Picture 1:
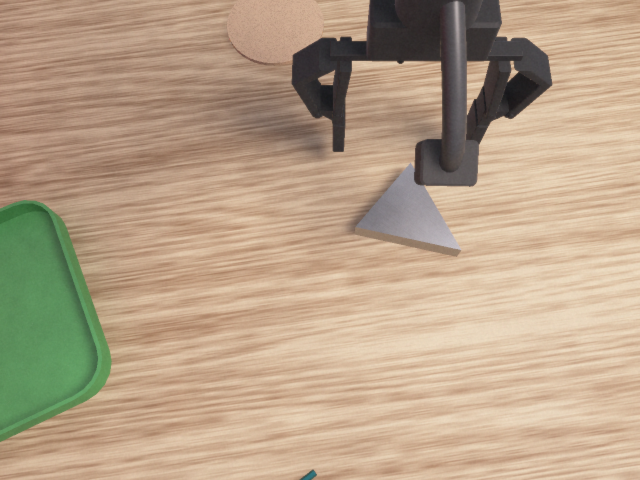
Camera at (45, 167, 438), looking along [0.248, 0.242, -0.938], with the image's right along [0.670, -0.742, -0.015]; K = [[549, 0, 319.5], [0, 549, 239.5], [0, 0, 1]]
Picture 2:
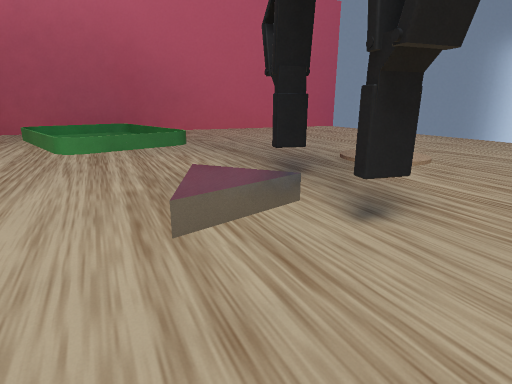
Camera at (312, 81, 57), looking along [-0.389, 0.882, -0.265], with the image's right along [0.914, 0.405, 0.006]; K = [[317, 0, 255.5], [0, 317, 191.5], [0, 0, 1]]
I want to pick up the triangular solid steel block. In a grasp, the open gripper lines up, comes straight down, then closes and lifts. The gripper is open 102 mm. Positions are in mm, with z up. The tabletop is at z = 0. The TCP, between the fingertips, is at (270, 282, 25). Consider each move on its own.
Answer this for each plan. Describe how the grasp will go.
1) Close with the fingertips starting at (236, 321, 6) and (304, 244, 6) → The fingers miss it, and close on air.
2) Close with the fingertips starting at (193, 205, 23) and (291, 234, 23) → The fingers miss it, and close on air.
